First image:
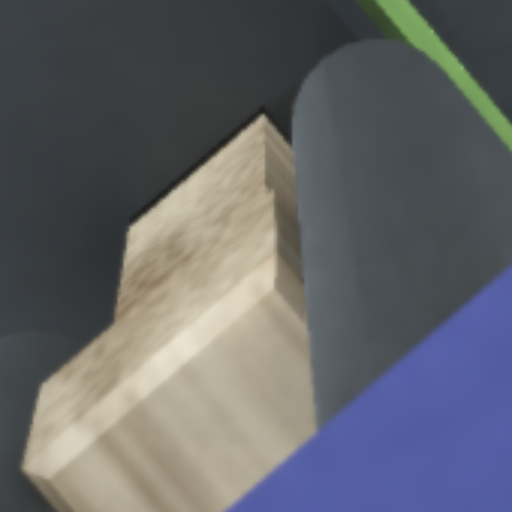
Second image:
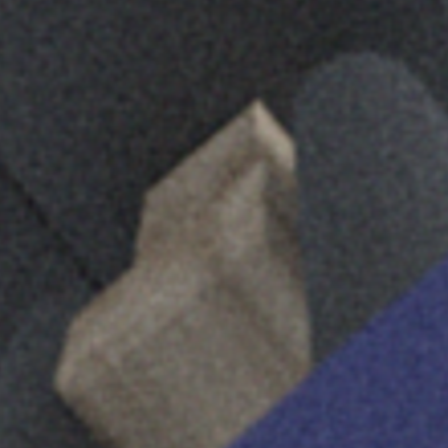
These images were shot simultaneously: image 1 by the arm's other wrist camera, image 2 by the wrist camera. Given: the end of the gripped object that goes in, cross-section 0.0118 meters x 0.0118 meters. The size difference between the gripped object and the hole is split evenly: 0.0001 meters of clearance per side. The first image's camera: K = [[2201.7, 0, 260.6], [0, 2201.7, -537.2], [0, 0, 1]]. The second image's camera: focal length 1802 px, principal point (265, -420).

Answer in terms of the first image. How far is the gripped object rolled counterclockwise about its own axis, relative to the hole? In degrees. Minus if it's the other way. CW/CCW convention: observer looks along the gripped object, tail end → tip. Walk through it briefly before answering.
Across its tip, its midline runs from (185, 295) to (319, 182)
Matched to the hole, that would run from (185, 295) to (319, 182)
So it's rolled about 0°
Final answer: 0

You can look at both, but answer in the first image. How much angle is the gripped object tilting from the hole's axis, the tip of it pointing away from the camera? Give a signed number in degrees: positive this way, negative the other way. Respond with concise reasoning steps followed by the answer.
If it were straight, the gripped object would be seen about 17° from end-on
It's seen about 17° from end-on
Its tail end leans 17 - 17 = 0°
Final answer: 0
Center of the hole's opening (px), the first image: (252, 230)
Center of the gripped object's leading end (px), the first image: (252, 238)
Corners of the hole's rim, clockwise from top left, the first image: (128, 220), (262, 105), (375, 241), (241, 356)
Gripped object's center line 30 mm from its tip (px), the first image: (254, 414)
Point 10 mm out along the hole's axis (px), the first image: (252, 279)
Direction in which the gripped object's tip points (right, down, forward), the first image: [-0.01, 0.04, 1.00]
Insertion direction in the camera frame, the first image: [-0.01, 0.04, 1.00]
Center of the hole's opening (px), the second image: (248, 196)
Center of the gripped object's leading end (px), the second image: (247, 202)
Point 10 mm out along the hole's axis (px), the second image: (248, 235)
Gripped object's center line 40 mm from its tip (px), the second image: (247, 408)
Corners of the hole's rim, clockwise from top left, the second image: (146, 187), (257, 94), (349, 205), (239, 298)
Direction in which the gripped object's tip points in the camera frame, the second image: [-0.01, 0.04, 1.00]
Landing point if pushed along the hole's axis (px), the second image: (248, 196)
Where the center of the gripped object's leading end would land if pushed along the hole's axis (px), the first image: (252, 230)
